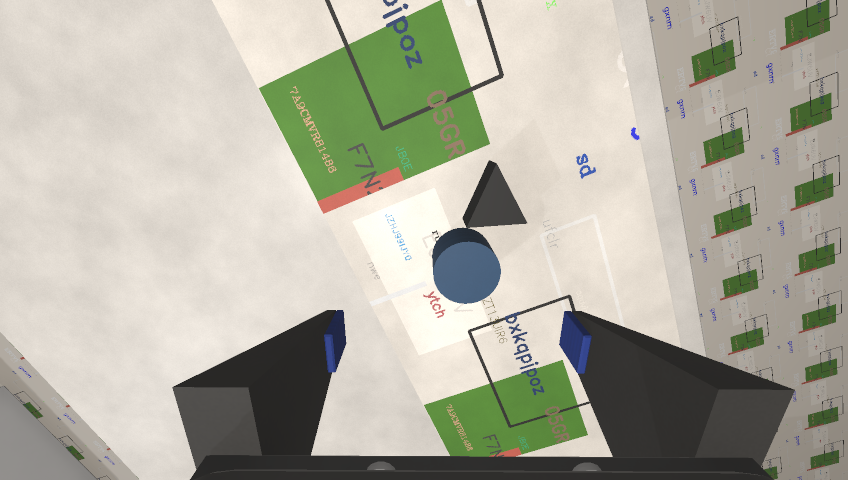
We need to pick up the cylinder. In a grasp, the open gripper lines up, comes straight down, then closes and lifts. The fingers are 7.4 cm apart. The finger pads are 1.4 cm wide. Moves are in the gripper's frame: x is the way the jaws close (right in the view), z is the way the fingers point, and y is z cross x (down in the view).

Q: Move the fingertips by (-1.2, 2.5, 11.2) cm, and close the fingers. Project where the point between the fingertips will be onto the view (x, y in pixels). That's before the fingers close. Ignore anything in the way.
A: (421, 267)

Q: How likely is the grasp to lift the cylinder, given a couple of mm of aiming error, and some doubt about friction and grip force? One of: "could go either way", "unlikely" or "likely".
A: unlikely

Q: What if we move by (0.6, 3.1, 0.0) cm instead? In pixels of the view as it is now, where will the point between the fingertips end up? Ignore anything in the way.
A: (467, 399)

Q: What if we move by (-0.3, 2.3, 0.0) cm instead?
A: (443, 382)

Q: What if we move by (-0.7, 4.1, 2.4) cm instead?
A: (430, 375)

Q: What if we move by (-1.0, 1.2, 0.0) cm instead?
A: (424, 356)
